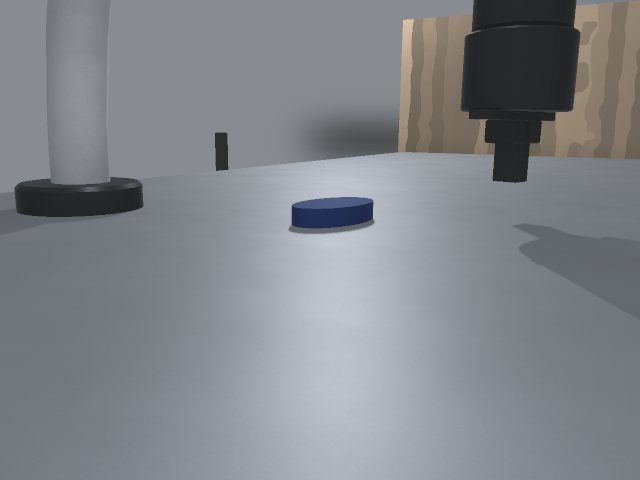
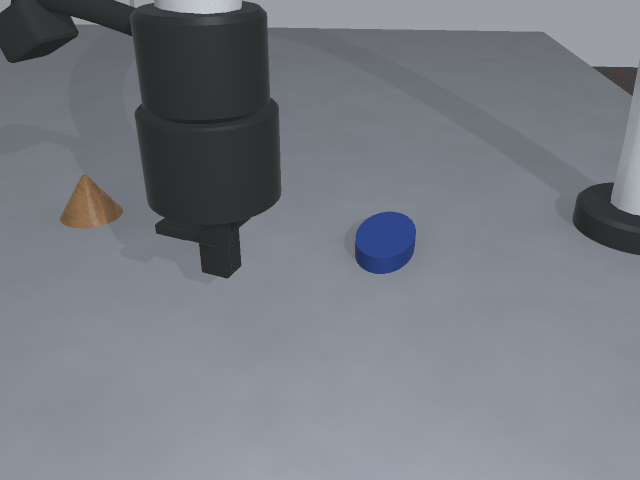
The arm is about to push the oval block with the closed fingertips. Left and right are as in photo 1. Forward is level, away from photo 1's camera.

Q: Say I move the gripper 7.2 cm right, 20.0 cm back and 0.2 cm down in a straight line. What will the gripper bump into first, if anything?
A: The cone
